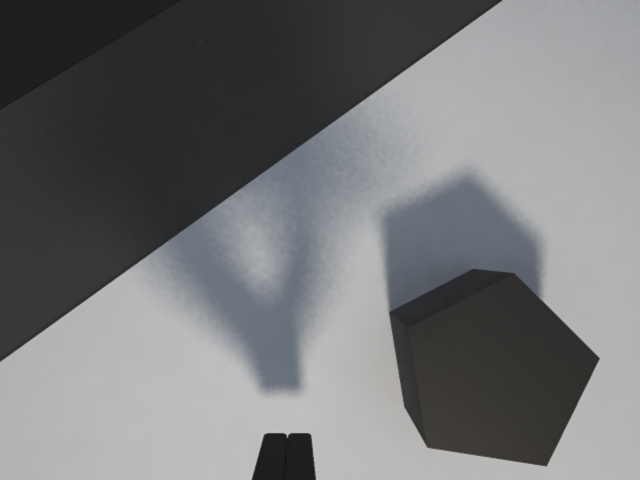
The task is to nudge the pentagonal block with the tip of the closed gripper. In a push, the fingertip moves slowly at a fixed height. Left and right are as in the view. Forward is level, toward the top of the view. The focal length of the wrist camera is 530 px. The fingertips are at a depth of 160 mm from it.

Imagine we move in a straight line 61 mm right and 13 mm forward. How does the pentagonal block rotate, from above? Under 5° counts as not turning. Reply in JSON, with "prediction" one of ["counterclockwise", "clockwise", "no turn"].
{"prediction": "counterclockwise"}

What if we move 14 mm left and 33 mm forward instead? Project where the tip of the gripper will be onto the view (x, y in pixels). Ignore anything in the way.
[240, 349]

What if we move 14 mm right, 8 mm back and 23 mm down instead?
[331, 455]
